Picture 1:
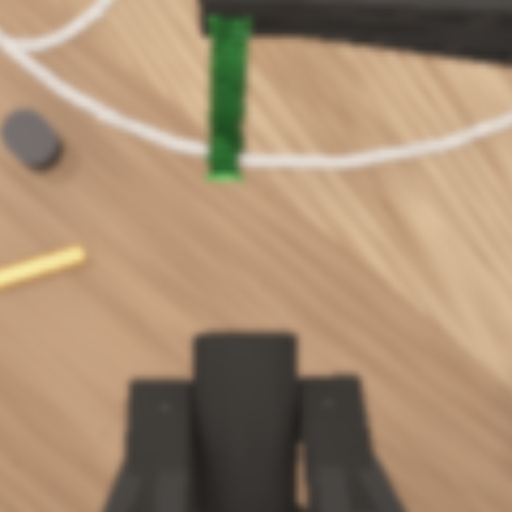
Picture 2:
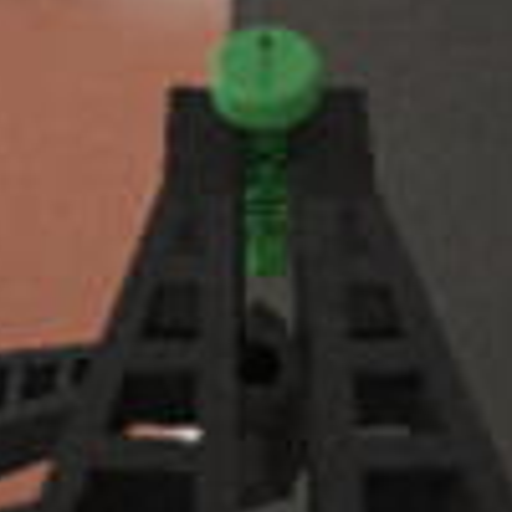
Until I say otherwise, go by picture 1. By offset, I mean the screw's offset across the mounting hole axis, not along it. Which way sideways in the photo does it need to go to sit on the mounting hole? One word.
right
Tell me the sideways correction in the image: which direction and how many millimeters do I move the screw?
Right, 2.7 mm
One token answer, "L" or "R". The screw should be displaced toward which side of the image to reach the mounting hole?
R
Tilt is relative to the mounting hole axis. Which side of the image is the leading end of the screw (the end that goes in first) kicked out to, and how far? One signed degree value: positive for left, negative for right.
3°
